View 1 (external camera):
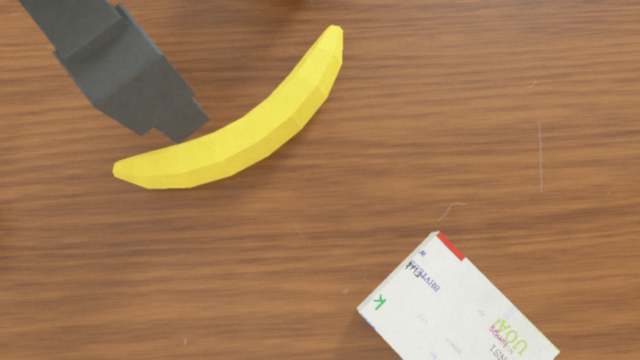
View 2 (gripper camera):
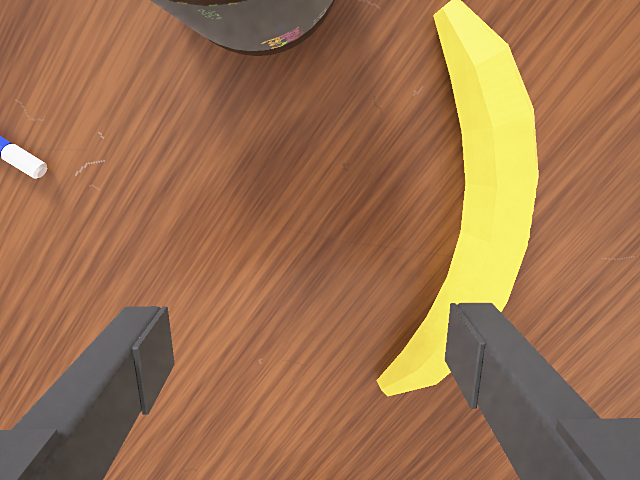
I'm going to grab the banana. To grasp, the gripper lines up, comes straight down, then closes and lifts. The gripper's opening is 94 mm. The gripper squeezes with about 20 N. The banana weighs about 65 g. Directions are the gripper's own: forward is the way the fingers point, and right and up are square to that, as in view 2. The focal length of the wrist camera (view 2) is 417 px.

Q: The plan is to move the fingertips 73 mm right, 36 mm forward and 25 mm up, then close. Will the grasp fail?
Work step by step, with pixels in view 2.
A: Open fingertips: (373, 232) and (600, 230)
Their height above the table: 9 mm
Way in: clear.
The fingers overlap it by 16 mm from their tips.
Width at the pads: 30 mm
Once gripped, the pads press on it about 5° from head-on.
Weight: about 65 g
Center of mass: (475, 232), 8 mm horizontally from the middle of where it's gripped
The pads can hold that.
Answer: No

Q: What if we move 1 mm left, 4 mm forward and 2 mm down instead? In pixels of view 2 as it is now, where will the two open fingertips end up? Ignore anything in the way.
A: (174, 335) and (441, 331)

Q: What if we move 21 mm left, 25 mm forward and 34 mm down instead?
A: (147, 376) and (371, 372)

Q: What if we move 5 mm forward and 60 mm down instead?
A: (192, 462) and (429, 457)

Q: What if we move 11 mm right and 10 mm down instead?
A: (208, 360) and (476, 356)
